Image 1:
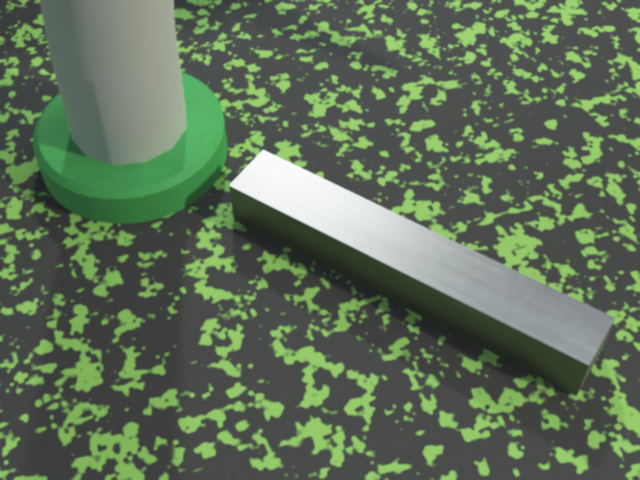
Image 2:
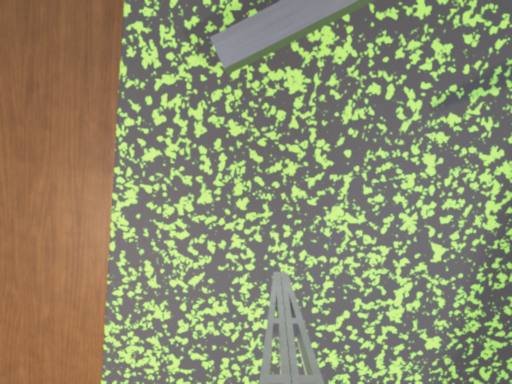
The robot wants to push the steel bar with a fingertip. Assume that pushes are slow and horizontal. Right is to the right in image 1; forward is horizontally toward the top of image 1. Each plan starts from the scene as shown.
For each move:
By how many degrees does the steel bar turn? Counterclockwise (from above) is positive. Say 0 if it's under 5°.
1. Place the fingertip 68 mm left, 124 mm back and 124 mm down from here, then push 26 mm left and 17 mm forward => 0
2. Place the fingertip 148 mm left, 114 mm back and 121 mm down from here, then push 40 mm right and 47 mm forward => 27
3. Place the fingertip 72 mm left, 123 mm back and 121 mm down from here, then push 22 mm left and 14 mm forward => 0
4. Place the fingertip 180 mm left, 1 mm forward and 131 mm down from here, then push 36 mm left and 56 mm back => 24
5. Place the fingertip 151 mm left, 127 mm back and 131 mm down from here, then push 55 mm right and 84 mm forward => 42
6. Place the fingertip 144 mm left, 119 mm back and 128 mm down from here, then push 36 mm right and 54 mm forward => 29
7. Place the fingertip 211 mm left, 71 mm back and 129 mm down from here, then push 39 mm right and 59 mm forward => -34
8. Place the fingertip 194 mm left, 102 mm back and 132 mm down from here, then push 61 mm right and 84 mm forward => -26
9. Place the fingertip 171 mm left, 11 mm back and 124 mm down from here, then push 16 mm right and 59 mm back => 0
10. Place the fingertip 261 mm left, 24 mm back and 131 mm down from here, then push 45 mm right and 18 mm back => 0
